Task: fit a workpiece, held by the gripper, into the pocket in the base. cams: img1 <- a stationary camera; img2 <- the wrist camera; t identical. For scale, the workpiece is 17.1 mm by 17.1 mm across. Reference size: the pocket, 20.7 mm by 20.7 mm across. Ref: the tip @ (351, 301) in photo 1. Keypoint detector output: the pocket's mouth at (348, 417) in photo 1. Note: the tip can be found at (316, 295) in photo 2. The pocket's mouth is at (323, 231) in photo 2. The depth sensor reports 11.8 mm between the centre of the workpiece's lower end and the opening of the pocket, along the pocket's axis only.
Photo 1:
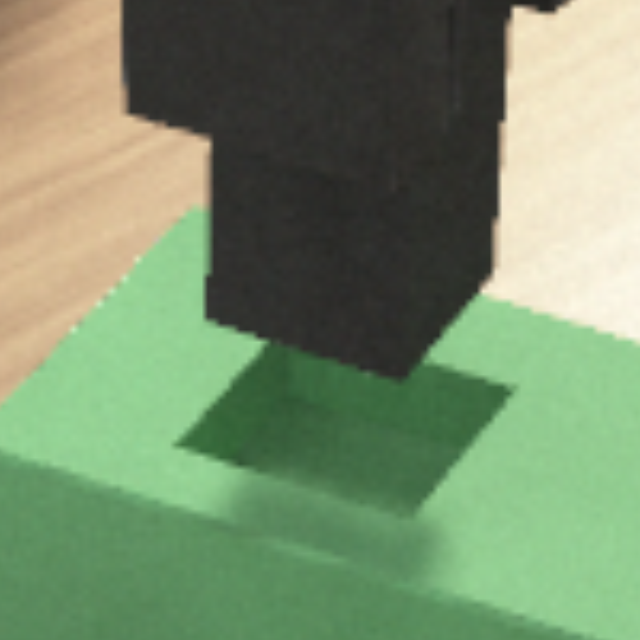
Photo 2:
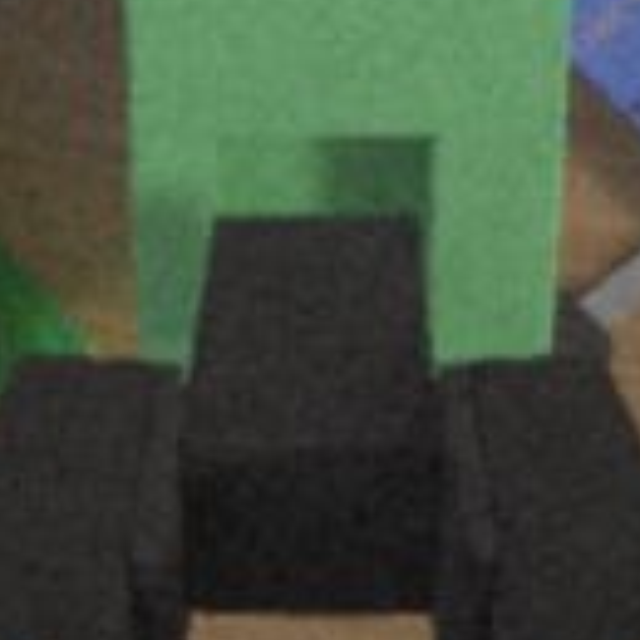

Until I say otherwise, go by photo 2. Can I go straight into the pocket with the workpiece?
Yes. It's lined up and straight, so push it straight in.
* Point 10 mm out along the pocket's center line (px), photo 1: (352, 315)
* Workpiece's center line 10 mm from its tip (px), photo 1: (355, 196)
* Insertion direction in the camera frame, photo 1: [-0.12, 0.79, 0.61]
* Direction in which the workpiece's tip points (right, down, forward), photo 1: [-0.12, 0.78, 0.61]
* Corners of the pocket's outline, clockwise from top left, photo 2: (210, 133), (437, 134), (431, 320), (215, 320)
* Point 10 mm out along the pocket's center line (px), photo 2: (323, 284)
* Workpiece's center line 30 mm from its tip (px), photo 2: (311, 510)
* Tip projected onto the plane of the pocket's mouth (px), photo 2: (316, 232)
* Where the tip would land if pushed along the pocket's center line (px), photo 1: (345, 421)
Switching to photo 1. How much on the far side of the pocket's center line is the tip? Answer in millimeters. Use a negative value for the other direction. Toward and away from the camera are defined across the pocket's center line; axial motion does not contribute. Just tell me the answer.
-0.7
